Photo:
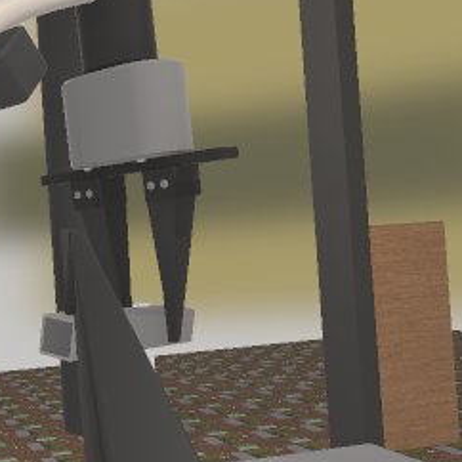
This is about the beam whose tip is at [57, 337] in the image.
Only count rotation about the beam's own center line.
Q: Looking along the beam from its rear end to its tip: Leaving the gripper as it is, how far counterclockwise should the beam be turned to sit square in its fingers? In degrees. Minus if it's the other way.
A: -9.2
